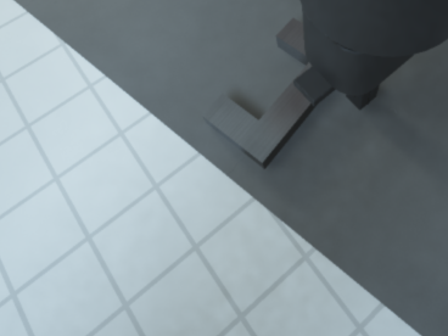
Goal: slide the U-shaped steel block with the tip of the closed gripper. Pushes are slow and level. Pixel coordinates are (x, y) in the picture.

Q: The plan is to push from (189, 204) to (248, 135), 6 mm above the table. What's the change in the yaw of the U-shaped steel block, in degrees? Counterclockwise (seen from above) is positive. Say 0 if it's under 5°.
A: 0
